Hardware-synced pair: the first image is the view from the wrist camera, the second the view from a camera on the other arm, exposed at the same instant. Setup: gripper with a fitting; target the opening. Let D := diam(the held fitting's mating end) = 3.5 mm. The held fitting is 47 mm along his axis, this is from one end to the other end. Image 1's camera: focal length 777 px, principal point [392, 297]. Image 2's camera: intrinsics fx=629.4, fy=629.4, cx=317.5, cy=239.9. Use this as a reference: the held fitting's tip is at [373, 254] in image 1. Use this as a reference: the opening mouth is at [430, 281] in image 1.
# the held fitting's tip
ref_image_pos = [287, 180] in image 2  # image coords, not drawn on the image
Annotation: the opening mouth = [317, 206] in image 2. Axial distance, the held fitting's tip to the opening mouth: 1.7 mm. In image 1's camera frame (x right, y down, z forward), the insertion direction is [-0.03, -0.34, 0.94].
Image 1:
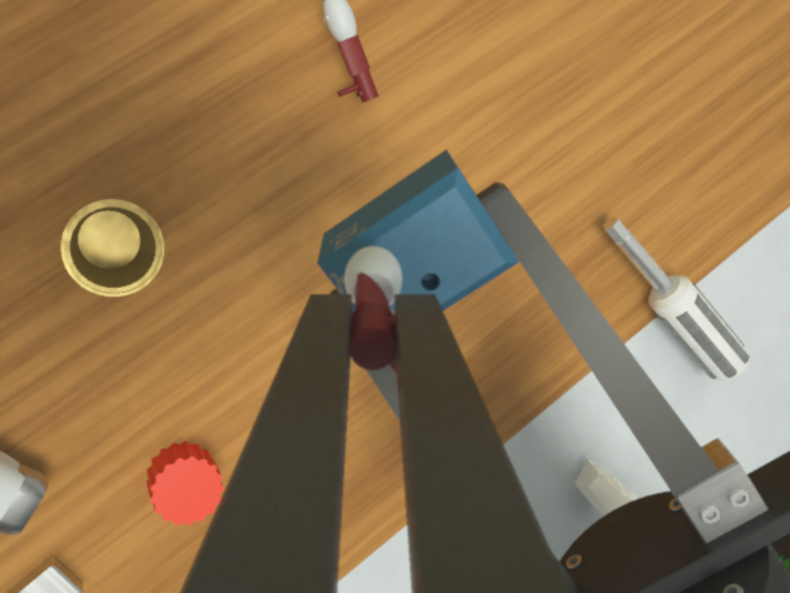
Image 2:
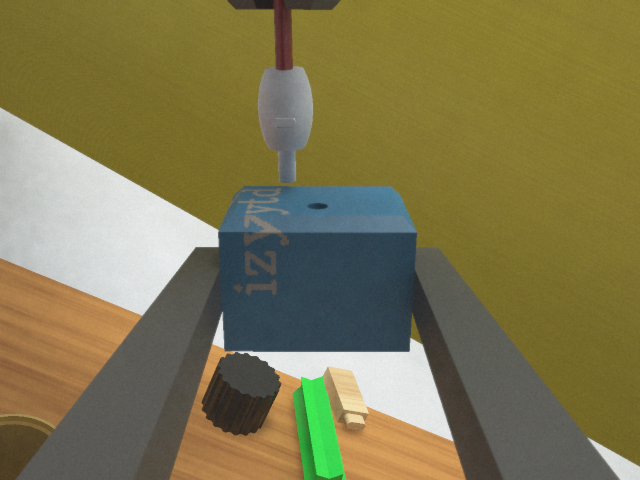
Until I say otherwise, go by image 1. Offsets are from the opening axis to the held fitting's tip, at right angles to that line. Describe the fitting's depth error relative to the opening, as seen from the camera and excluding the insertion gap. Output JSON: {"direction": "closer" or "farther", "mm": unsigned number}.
{"direction": "closer", "mm": 8.0}
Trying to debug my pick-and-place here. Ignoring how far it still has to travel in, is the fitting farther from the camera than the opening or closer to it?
Closer
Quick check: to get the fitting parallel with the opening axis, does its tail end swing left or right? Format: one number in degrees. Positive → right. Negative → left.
0.5
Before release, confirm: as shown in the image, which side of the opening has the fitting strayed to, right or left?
Left
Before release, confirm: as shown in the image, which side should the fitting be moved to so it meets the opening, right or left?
Right
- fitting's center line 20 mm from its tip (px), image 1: [373, 287]
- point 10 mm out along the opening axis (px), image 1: [434, 297]
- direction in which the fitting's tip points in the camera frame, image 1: [-0.02, -0.35, 0.93]
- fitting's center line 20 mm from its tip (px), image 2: [284, 81]
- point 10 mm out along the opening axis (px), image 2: [317, 154]
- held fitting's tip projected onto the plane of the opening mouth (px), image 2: [287, 188]
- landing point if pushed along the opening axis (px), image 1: [373, 252]
